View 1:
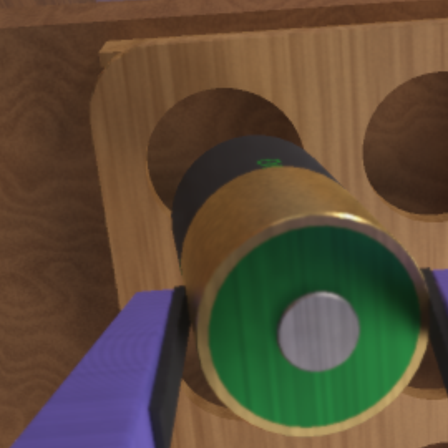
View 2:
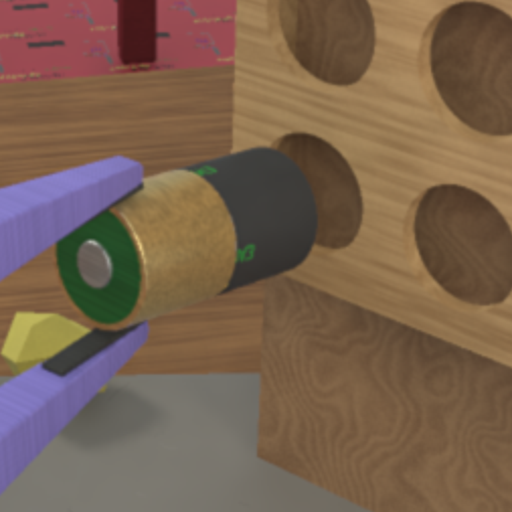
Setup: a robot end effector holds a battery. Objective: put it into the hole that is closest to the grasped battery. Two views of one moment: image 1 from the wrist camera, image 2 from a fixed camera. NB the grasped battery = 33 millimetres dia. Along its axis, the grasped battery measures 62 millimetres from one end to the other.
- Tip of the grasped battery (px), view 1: (255, 217)
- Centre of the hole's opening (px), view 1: (226, 167)
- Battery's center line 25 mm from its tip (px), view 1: (275, 254)
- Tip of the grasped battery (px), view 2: (269, 209)
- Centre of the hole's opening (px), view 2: (310, 194)
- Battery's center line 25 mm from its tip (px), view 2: (202, 231)
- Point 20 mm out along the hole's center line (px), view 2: (263, 219)
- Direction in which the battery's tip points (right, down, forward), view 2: [0.73, -0.29, 0.62]
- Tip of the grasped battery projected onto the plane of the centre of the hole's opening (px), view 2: (323, 181)
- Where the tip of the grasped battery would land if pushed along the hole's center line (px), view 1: (252, 183)

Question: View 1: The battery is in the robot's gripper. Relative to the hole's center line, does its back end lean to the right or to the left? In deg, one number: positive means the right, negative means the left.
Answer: +6

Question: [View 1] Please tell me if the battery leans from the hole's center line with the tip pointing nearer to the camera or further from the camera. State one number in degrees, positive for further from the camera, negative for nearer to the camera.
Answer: +4

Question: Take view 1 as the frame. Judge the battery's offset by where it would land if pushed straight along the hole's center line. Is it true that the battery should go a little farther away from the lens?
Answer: No

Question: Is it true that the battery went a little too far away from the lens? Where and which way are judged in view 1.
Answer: Yes

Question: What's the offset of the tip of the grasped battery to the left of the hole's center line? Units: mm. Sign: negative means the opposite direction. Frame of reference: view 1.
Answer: -5.4
